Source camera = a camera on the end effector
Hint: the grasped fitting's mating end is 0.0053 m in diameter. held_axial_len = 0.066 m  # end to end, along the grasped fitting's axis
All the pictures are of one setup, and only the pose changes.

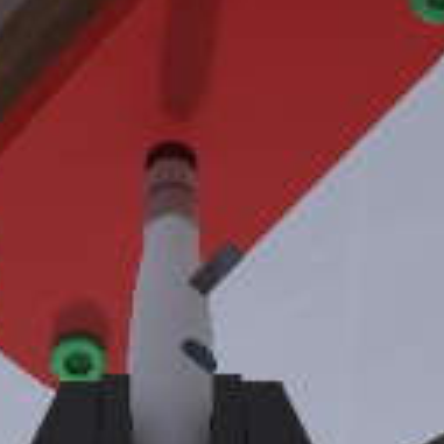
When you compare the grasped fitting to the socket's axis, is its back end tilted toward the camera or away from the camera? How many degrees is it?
0.0 deg
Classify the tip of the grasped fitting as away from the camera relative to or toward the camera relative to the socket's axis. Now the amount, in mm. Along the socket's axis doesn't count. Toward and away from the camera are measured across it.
0.0 mm
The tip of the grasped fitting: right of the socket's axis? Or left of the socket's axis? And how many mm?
0.0 mm
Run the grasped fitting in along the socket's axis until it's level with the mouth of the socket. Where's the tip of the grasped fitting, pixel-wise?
(171, 165)
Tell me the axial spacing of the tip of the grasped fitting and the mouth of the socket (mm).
3.1

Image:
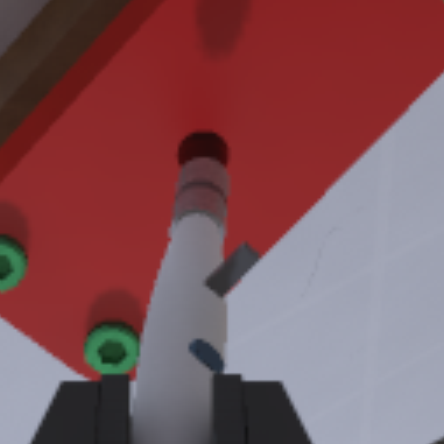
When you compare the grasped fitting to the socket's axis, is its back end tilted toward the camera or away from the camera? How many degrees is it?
0.0 deg
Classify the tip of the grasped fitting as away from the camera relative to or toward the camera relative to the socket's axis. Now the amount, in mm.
0.0 mm
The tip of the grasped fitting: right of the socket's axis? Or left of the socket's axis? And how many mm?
0.0 mm
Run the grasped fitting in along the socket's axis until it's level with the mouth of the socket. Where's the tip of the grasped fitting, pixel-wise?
(203, 154)
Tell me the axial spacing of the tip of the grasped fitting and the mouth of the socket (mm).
5.6

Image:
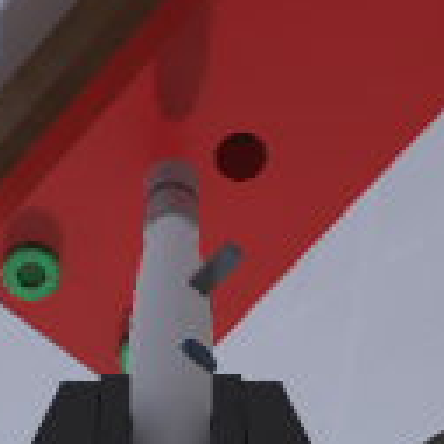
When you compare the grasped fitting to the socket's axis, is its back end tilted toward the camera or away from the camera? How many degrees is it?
0.3 deg away
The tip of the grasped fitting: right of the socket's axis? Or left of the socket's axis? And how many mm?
7.5 mm left
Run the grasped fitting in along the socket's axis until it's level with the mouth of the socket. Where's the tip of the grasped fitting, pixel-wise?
(169, 165)
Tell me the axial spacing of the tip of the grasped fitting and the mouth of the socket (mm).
3.0

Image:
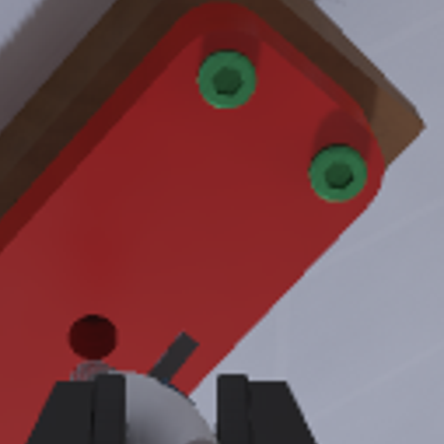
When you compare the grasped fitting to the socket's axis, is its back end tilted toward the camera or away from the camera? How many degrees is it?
20.1 deg toward
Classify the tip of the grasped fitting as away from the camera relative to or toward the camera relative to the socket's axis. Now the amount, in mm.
0.0 mm
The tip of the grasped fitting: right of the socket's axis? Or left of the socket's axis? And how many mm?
0.0 mm
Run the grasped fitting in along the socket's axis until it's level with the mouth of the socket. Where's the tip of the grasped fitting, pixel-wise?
(93, 337)
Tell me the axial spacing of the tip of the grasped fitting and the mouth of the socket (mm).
12.3

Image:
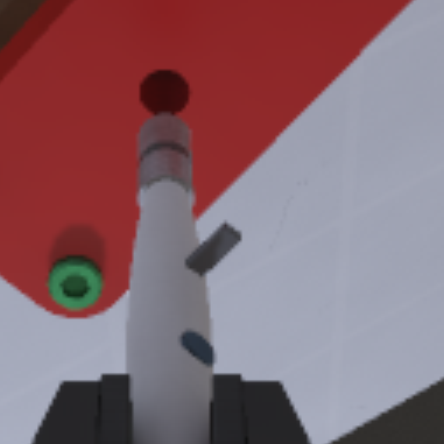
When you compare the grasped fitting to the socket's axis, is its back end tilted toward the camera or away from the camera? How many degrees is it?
5.4 deg away
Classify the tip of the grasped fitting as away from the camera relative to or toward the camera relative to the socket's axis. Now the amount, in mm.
1.2 mm toward
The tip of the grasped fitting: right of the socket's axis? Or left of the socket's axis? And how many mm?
0.0 mm
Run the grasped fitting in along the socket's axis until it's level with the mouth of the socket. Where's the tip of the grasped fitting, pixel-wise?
(164, 82)
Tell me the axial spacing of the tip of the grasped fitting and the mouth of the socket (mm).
13.5

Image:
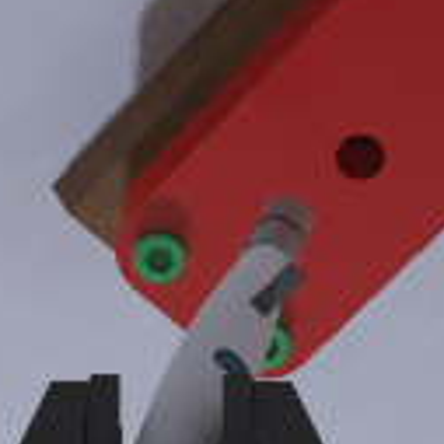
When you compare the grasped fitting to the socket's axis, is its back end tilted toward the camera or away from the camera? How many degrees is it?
2.6 deg toward
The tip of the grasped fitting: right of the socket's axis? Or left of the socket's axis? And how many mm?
8.1 mm left
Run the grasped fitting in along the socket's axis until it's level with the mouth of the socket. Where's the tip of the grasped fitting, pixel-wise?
(287, 161)
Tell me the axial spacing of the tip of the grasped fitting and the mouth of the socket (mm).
15.9

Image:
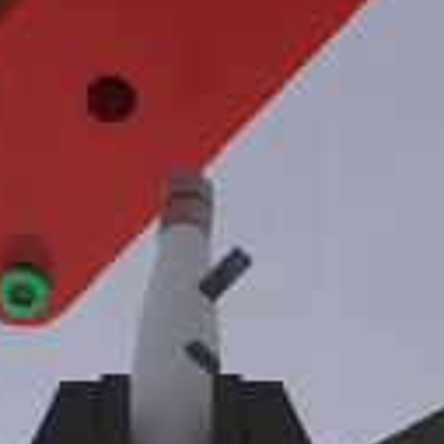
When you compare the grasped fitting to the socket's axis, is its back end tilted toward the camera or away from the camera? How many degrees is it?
0.7 deg toward
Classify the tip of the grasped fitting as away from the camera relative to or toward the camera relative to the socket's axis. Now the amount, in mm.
4.3 mm away
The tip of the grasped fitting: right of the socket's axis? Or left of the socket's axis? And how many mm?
9.3 mm right
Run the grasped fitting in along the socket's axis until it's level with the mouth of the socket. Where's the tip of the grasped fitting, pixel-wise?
(190, 147)
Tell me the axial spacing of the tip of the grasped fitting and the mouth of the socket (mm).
11.2

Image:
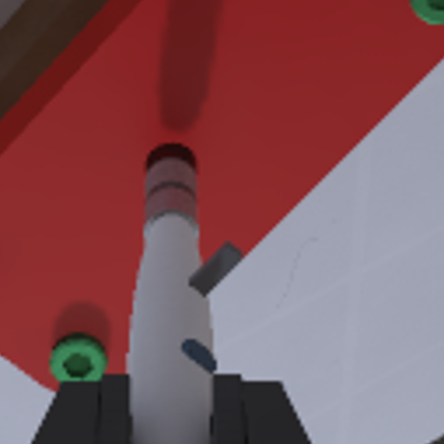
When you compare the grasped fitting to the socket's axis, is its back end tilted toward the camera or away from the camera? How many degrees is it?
0.0 deg
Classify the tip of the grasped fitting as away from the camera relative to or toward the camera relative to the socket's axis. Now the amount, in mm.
0.0 mm
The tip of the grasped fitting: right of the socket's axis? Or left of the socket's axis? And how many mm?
0.0 mm
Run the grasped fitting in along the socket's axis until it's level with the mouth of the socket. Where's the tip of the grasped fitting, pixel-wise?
(171, 167)
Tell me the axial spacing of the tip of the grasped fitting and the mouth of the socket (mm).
2.6
